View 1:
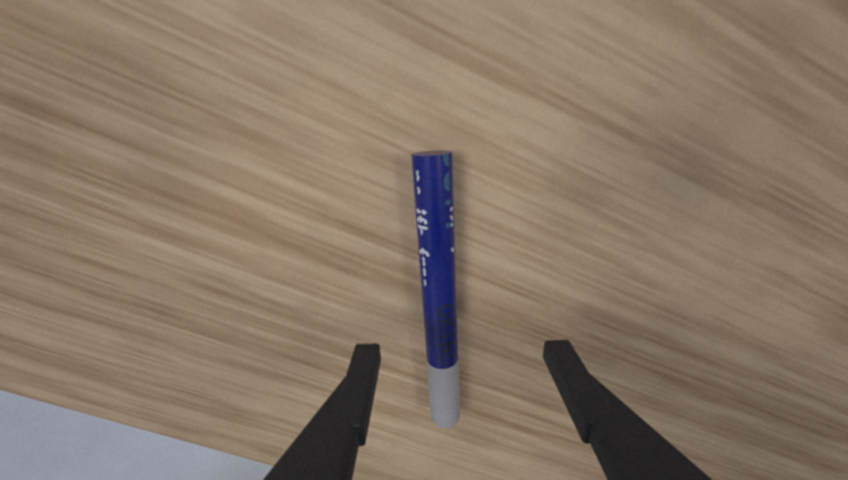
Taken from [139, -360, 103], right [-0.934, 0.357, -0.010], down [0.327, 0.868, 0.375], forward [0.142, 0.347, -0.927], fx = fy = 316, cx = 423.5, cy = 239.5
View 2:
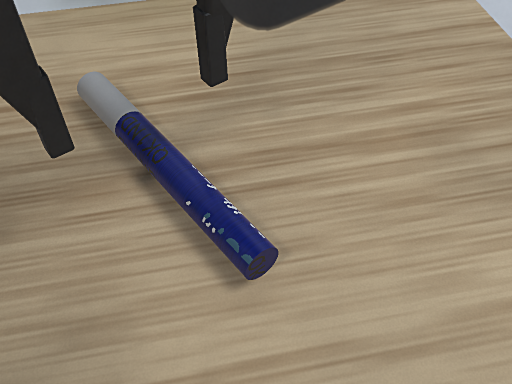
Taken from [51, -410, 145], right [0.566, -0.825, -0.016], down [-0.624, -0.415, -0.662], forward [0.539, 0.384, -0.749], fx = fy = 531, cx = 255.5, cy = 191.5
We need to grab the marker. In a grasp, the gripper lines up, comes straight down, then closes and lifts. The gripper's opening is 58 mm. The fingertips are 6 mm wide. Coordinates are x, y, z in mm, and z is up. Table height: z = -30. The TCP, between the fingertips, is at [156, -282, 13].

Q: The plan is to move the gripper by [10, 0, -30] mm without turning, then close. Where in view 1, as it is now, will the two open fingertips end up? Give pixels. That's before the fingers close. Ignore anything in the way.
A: [370, 311] and [499, 308]

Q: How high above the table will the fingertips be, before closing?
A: 13 mm

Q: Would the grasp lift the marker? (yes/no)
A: no

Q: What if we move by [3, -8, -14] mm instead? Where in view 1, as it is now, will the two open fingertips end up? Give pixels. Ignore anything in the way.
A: [371, 315] and [519, 312]

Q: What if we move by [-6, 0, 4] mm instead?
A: [395, 354] and [564, 351]
